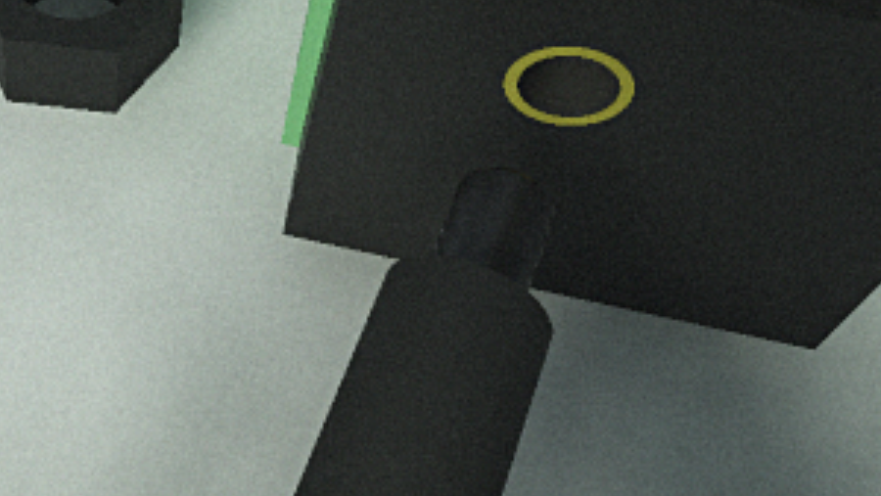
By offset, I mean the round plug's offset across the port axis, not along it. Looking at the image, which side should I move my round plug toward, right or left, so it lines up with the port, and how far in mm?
Right, 5.0 mm
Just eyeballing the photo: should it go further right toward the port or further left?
It should go further right.
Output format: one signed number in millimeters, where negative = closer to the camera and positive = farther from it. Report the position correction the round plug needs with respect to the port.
-1.0
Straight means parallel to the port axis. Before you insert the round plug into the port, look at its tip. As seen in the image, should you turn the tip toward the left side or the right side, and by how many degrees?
The left side, 13 degrees
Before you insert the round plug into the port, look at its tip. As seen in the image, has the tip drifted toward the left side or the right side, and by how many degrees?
The right side, 13 degrees
